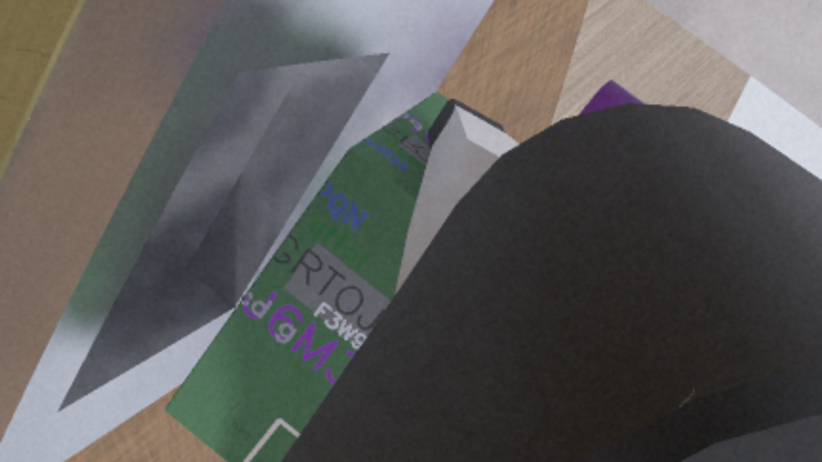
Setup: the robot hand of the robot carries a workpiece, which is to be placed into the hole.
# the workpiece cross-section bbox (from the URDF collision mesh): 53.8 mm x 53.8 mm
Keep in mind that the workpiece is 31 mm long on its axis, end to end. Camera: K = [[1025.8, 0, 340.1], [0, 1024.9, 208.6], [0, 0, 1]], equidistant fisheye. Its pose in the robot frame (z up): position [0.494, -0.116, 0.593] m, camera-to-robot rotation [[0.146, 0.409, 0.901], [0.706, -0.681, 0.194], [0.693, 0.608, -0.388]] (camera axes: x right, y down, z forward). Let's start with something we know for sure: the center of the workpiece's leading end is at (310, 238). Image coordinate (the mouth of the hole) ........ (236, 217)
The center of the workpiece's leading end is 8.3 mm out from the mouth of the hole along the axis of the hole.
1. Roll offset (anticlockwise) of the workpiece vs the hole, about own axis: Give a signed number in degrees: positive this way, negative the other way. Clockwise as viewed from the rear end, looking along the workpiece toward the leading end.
+1

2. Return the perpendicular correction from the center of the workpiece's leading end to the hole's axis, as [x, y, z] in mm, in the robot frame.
[-14.1, -6.9, 3.5]

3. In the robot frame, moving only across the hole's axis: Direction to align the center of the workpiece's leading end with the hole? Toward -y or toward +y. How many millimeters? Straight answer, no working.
6.9 mm -y

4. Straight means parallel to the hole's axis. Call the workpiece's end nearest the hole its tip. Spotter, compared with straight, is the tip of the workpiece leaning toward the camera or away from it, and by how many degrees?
Toward the camera, 6°

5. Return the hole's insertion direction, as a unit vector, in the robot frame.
[-0.18, -0.12, -0.98]

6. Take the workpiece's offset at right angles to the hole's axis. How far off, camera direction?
15.4 mm too far from the camera.

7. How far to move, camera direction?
15.4 mm toward the camera.

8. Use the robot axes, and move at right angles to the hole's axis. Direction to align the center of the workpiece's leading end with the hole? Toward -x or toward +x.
-x

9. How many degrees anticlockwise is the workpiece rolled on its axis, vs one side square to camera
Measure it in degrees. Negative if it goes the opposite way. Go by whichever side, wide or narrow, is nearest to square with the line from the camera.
+25
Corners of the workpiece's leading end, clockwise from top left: (349, 147), (436, 90), (284, 298), (163, 409)
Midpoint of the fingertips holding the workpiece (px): (368, 279)
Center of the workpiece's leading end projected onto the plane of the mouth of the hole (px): (271, 209)
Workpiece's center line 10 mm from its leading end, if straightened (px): (356, 273)
